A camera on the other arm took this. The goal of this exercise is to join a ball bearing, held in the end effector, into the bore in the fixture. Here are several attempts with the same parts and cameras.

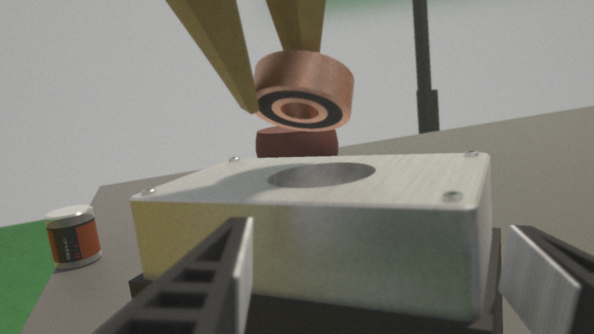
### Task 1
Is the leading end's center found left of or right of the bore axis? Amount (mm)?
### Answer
4.8 mm left
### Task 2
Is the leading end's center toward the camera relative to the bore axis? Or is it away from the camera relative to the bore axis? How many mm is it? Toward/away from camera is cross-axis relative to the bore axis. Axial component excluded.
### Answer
8.7 mm away
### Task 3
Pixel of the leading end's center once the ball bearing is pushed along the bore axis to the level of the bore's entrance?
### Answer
(305, 169)

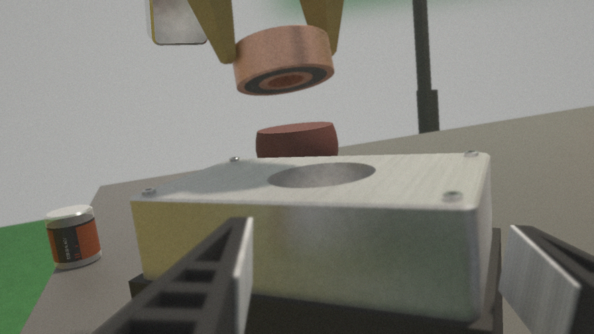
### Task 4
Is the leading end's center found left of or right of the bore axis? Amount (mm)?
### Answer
8.3 mm left
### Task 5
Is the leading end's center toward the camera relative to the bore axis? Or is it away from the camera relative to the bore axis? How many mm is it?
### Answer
15.8 mm away
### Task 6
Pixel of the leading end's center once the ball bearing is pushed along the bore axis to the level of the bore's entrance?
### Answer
(295, 167)

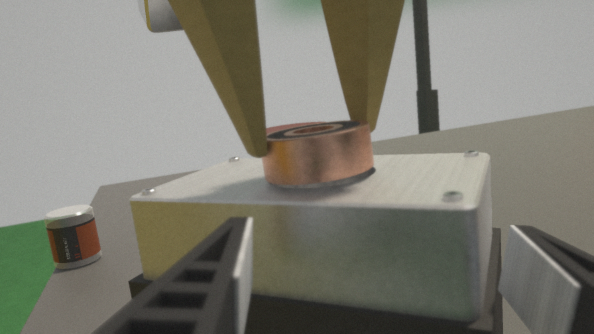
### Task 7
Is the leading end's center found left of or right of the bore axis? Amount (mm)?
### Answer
0.4 mm left
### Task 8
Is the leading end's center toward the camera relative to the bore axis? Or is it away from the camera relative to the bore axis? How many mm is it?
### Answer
4.1 mm toward
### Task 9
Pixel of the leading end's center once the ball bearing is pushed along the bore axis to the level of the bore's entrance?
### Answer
(319, 176)

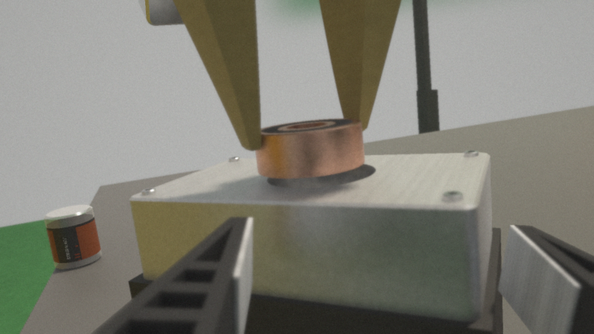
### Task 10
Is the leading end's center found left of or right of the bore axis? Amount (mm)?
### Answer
2.8 mm left
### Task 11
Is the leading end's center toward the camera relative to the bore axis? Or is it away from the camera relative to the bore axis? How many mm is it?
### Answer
0.7 mm toward
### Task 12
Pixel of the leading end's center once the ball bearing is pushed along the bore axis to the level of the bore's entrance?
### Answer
(312, 175)

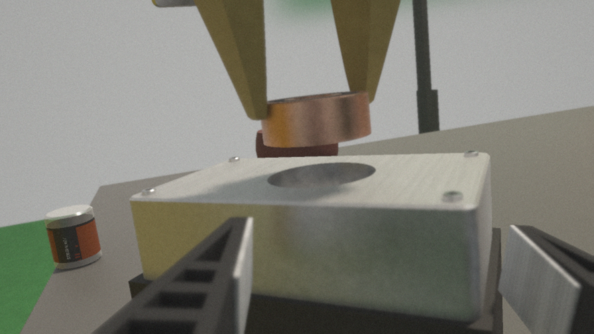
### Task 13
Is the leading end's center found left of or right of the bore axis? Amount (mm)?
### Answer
0.0 mm
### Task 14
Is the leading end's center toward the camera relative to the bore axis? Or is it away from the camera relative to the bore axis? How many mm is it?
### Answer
0.0 mm
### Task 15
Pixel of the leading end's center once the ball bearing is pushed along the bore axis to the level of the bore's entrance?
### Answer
(320, 173)

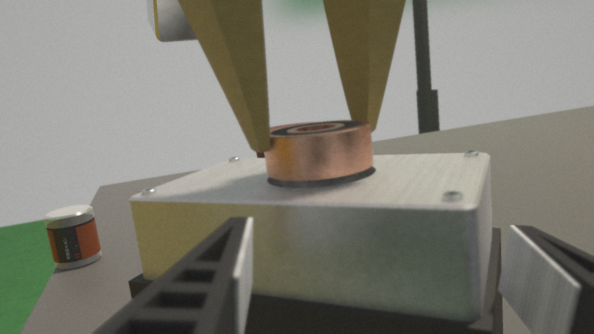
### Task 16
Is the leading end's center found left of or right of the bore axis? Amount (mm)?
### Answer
0.1 mm left
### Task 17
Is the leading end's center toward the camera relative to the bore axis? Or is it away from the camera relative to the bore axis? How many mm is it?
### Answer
0.3 mm toward
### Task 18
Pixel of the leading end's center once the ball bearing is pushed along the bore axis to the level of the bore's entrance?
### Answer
(320, 174)
